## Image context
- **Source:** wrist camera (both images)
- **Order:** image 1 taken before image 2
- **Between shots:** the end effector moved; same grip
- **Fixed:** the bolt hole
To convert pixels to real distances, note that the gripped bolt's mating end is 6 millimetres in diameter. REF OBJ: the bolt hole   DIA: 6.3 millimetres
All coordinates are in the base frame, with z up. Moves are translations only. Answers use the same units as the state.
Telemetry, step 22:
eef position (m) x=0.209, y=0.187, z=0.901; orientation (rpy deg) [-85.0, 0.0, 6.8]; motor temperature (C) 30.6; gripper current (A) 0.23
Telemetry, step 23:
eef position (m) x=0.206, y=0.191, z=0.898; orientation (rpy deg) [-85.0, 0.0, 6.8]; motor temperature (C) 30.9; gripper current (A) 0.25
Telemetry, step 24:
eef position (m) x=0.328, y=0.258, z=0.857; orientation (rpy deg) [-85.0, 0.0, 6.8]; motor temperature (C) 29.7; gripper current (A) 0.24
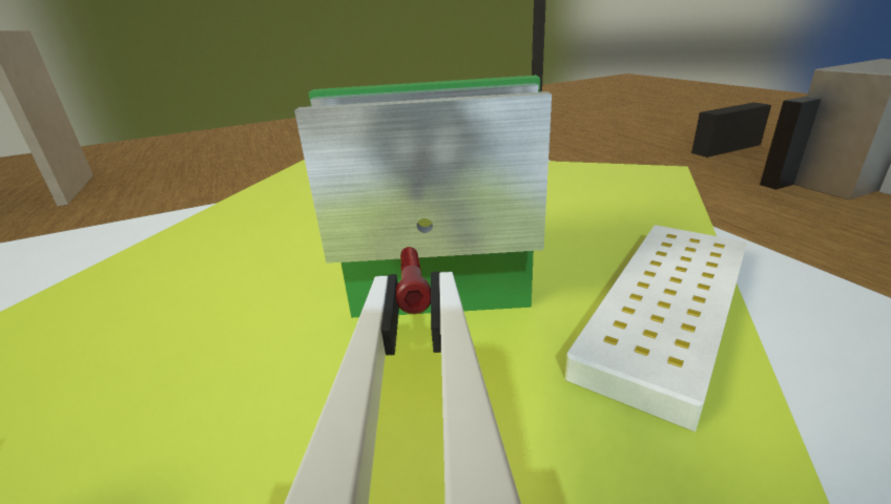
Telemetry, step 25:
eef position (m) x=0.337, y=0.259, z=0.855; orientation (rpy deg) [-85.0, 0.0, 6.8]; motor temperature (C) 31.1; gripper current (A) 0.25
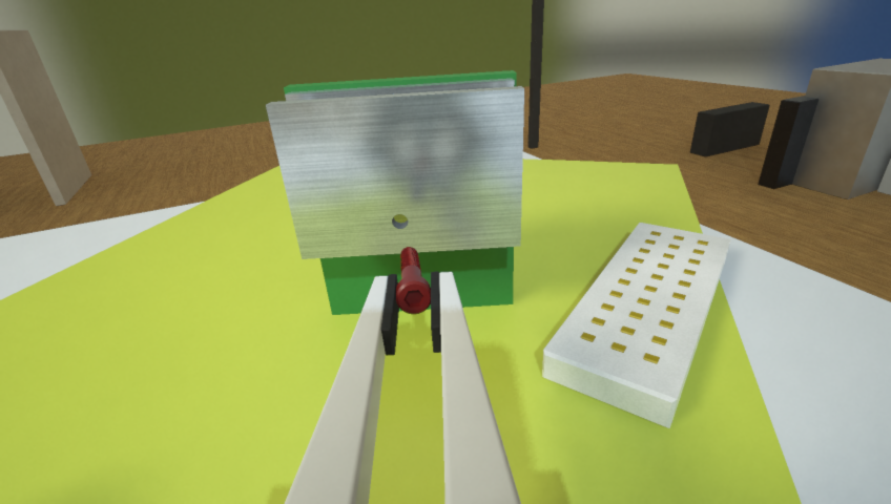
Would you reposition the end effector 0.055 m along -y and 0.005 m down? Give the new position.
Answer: x=0.337, y=0.204, z=0.850
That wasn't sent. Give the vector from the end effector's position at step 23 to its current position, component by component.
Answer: x=0.131, y=0.068, z=-0.043
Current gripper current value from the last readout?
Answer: 0.25 A
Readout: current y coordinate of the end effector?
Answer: 0.259
